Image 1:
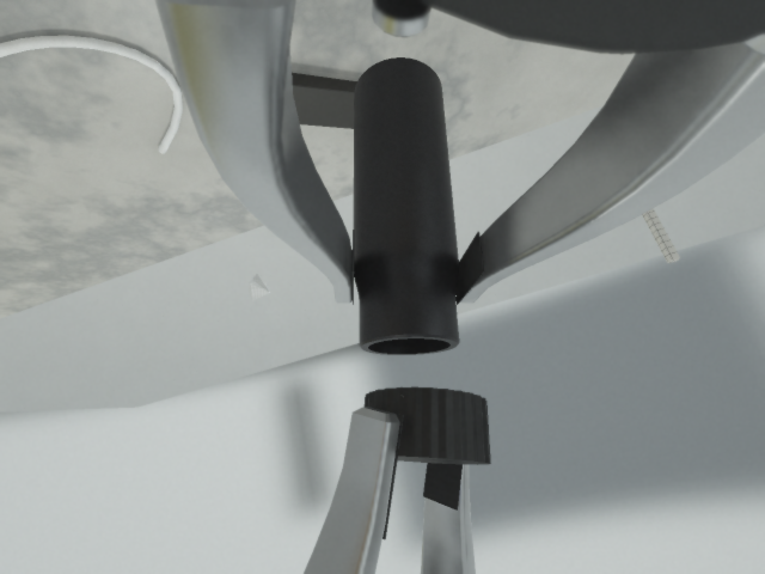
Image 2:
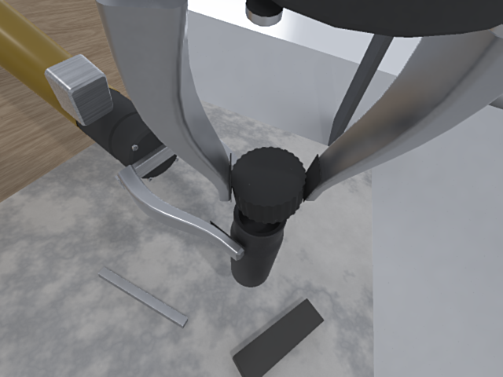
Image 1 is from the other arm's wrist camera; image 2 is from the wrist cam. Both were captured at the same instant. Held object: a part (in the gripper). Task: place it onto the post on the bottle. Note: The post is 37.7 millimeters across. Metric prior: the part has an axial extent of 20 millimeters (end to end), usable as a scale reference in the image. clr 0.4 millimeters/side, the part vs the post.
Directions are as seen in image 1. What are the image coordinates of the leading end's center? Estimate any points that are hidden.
[424, 399]
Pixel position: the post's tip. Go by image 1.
[409, 347]
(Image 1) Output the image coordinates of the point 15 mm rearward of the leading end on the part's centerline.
[424, 444]
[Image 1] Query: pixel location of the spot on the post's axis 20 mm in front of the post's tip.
[411, 402]
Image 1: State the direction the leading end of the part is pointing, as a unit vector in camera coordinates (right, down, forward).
[0.06, -0.89, 0.44]
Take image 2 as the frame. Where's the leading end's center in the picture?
[268, 193]
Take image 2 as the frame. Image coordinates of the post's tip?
[260, 212]
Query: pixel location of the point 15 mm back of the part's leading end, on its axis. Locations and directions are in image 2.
[267, 179]
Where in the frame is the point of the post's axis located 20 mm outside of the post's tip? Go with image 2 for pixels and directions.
[263, 197]
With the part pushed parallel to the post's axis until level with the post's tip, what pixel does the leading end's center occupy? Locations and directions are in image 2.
[265, 208]
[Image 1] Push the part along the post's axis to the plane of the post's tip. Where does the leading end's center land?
[421, 347]
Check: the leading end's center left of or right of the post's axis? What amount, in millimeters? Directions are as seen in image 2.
Right, 3 mm
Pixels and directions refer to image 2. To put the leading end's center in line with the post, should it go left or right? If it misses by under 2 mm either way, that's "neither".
Left
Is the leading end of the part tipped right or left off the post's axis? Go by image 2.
Right
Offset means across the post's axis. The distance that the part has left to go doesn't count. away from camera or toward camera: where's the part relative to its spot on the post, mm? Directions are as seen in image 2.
away from camera, 4 mm
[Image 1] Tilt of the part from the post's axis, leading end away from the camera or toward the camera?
Away
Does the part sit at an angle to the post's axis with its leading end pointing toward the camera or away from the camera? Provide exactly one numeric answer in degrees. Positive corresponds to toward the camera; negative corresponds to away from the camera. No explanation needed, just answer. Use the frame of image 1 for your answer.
-7
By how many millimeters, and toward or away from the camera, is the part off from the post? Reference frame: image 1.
1 mm away from the camera.
